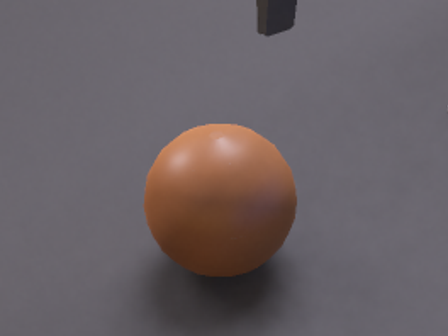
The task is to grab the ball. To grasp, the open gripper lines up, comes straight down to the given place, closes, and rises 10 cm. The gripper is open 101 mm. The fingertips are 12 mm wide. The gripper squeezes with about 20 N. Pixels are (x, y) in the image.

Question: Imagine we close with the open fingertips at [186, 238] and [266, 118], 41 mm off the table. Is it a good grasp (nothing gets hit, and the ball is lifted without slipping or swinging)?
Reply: Yes.
